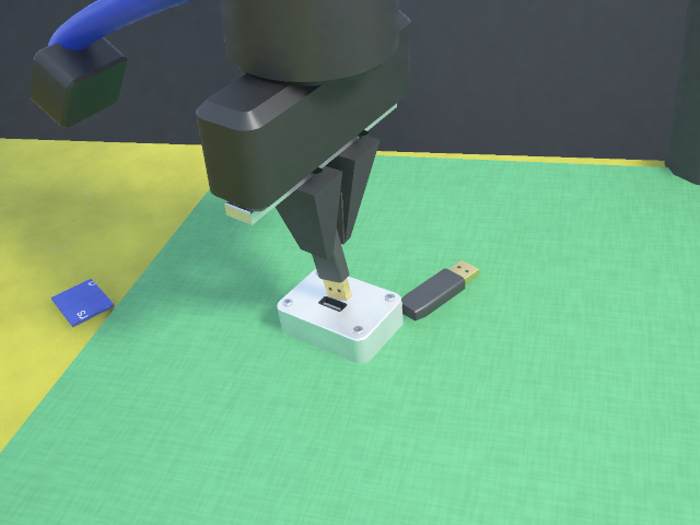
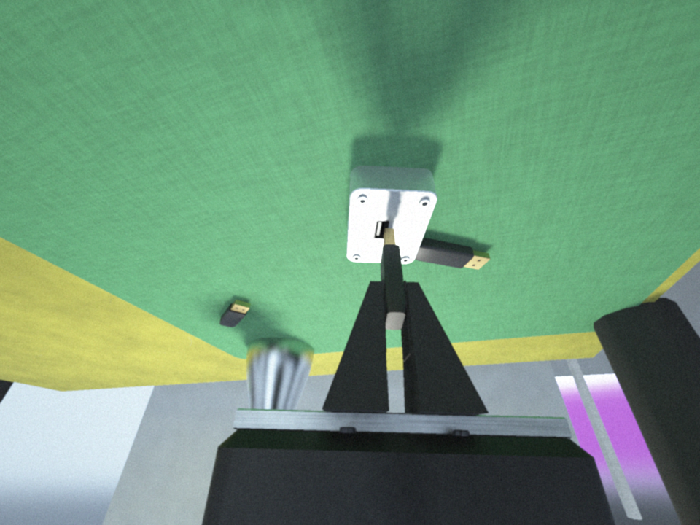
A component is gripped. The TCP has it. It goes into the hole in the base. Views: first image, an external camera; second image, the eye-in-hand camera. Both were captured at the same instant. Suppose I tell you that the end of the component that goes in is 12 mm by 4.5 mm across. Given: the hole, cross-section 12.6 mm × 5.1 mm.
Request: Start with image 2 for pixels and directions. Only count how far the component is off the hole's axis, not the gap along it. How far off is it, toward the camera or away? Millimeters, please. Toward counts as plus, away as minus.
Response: -2.7 mm
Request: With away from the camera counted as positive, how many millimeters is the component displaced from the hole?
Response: 2.7 mm
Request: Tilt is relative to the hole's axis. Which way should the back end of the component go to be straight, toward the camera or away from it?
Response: Away from the camera, by 7.7°.
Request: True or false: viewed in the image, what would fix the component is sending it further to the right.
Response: False
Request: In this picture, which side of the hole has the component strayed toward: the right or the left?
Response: It has strayed toward the right.
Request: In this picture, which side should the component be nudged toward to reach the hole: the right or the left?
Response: It should be nudged toward the left.
